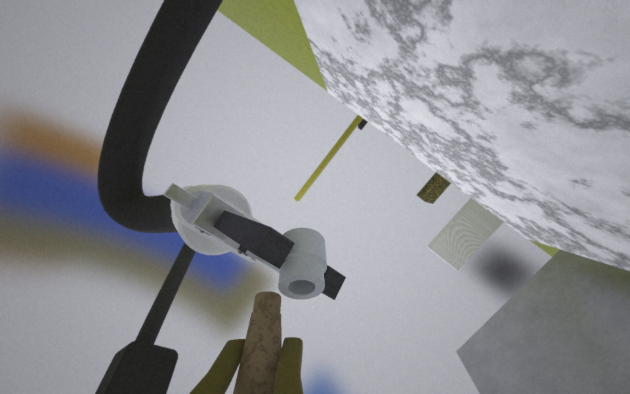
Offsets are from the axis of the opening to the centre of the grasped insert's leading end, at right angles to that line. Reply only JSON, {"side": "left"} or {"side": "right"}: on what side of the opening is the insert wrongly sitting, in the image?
{"side": "left"}

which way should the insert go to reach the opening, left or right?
right

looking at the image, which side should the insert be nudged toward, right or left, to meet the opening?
right

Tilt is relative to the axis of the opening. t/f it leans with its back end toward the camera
false

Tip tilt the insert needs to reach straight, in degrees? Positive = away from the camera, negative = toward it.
+7°

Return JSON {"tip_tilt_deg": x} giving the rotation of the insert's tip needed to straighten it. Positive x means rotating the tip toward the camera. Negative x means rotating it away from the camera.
{"tip_tilt_deg": -7}

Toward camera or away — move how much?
6 mm toward the camera.

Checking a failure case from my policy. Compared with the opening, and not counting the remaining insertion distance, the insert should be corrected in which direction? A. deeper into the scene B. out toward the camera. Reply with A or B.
B
